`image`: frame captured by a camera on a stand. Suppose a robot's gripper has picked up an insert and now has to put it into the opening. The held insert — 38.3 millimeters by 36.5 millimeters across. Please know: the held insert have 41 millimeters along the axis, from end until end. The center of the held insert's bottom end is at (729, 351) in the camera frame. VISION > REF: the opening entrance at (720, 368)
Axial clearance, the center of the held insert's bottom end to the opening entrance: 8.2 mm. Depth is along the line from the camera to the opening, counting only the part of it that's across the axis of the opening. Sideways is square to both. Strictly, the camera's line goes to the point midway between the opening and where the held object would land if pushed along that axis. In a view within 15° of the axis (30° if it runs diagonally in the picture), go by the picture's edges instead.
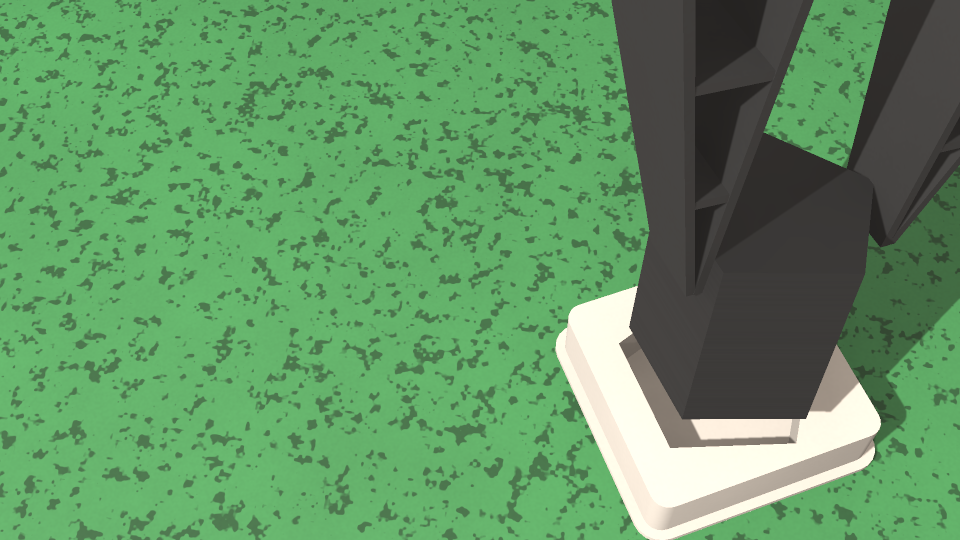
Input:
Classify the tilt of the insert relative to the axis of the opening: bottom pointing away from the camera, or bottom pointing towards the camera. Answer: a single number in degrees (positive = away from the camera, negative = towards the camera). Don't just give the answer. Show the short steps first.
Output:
Bottom at (729, 351)
30 mm back along its center line: (761, 246)
If it were straight, that would be at (757, 270)
The difference has a component of 25.8 px away from the camera
At about 4.62 px/mm, that's 25.8 / 4.62 = 5.6 mm
Its rear end leans asin(5.6 / 30) = 11° that way, so its bottom points towards the camera
Answer: -11
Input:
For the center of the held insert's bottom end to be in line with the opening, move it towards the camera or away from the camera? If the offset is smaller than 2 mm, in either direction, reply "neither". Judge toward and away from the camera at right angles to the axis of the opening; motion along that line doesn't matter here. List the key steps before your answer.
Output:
Bottom at (729, 351), opening at (720, 368)
Gap along the axis ≈ 8.2 mm
Pushed straight in, it lands at (722, 370)
Its miss has a component of 2.1 px towards the camera
Scale that way ≈ 4.29 px/mm
Offset = 2.1 / 4.29 = 0.5 mm
Answer: neither
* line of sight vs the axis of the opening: 30°
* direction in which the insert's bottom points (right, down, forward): [-0.05, 0.68, 0.73]
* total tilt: 11°
